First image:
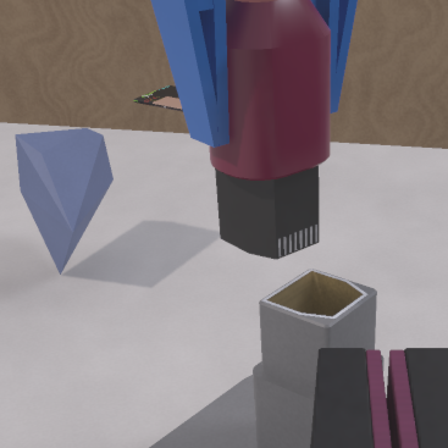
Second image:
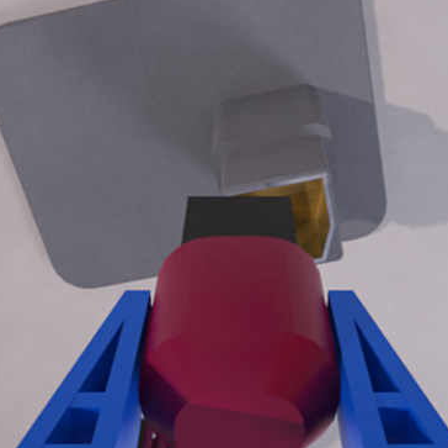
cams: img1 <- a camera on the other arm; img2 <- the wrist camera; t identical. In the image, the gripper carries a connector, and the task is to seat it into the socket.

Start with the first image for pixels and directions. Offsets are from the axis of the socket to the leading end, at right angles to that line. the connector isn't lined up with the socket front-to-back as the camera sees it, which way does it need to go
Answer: back, away from the camera
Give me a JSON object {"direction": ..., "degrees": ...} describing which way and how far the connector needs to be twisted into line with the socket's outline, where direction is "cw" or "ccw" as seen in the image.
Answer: {"direction": "ccw", "degrees": 12}
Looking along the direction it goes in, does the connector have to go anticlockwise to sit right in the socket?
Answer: Yes
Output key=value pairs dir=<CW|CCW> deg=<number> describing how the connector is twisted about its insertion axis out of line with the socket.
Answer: dir=CW deg=12
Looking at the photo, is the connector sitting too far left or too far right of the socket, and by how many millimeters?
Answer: Too far left, 8.3 mm
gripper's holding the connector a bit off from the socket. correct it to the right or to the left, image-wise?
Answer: to the right
